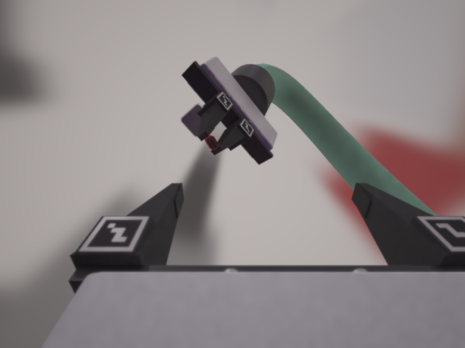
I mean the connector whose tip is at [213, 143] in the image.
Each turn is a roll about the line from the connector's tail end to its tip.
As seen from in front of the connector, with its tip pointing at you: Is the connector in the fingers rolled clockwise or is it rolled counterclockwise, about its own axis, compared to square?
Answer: clockwise
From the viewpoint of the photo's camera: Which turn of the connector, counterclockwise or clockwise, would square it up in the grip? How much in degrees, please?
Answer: 10.5° counterclockwise
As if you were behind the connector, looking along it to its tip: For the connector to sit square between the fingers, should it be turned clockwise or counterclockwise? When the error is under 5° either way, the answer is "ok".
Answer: clockwise
